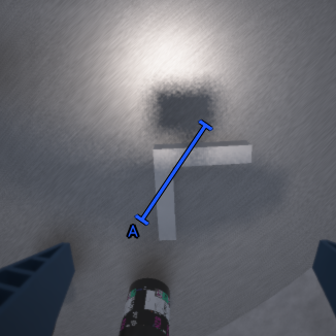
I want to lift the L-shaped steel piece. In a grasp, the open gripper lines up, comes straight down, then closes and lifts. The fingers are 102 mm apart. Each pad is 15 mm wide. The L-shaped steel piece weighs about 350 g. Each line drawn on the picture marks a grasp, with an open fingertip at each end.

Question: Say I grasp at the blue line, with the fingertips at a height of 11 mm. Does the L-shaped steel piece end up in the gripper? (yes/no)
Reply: no
